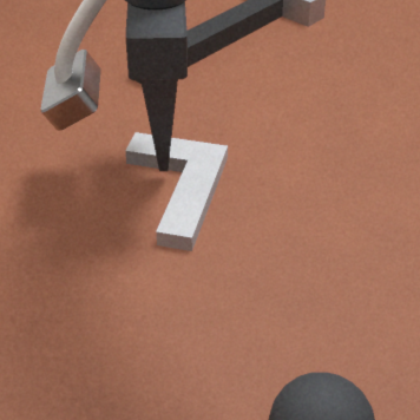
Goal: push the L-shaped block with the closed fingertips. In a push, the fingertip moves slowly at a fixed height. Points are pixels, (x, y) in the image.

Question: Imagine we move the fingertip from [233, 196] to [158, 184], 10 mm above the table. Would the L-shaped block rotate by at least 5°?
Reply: Yes.
